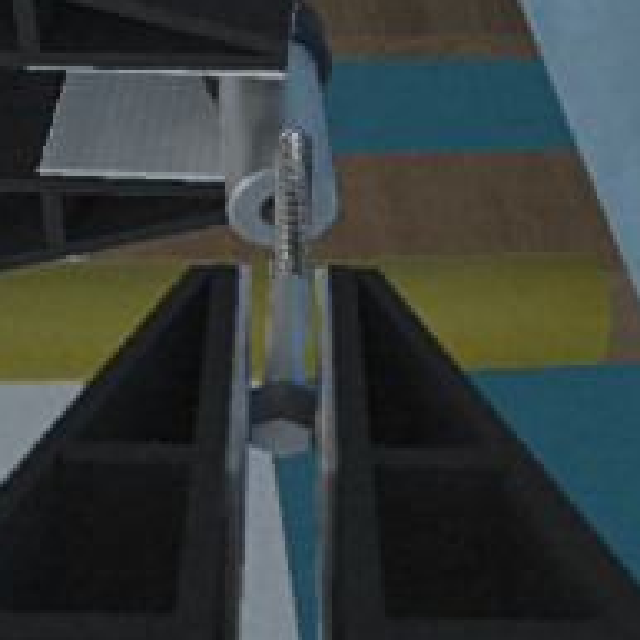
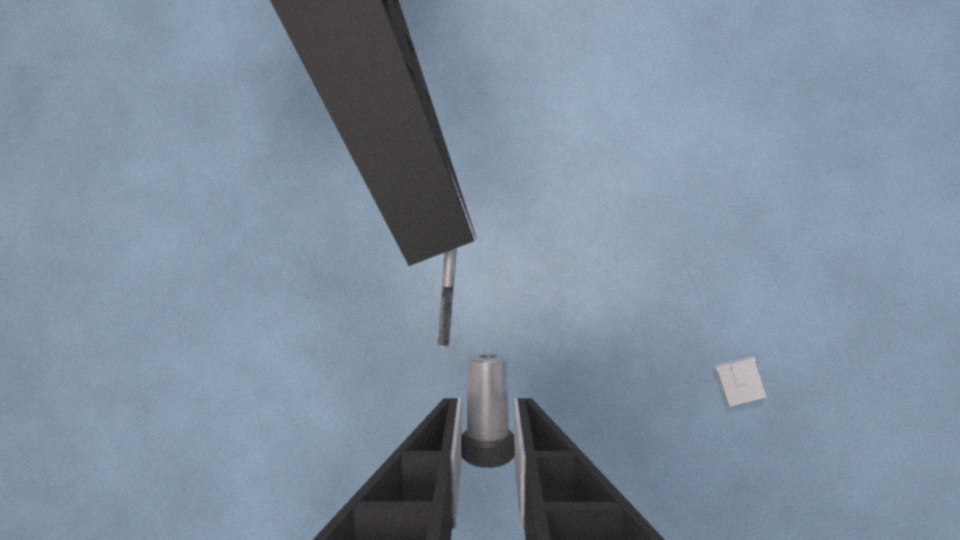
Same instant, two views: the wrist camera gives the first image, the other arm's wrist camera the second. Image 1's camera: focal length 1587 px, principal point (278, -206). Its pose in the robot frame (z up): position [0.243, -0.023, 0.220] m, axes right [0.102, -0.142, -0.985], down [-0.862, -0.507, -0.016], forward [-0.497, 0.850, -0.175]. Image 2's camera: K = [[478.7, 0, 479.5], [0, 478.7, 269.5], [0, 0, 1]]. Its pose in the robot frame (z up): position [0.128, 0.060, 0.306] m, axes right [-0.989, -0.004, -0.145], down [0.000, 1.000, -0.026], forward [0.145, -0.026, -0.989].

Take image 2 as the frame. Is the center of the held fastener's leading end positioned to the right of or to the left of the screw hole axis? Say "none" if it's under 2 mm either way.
Left
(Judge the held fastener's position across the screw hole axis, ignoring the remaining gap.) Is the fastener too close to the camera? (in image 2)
No.
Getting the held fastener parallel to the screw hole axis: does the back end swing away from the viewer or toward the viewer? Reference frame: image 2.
Away
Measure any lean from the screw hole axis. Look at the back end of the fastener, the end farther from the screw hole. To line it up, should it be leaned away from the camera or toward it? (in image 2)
Away
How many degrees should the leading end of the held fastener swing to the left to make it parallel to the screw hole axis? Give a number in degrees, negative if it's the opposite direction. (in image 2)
-5
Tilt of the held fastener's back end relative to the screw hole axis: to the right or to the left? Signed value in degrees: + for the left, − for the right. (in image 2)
-5
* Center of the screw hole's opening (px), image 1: (283, 210)
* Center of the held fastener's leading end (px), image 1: (295, 140)
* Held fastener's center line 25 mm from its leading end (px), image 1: (282, 409)
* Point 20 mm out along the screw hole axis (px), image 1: (304, 398)
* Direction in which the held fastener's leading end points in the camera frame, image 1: [0.05, -0.59, 0.81]
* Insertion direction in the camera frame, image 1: [-0.08, -0.51, 0.86]
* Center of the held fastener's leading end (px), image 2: (443, 345)
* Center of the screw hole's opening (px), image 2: (487, 356)
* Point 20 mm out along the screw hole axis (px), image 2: (486, 270)
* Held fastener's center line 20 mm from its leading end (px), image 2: (449, 261)
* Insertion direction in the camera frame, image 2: [0.01, 1.00, 0.04]
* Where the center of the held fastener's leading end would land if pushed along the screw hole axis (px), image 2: (443, 355)
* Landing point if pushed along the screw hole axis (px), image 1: (293, 120)
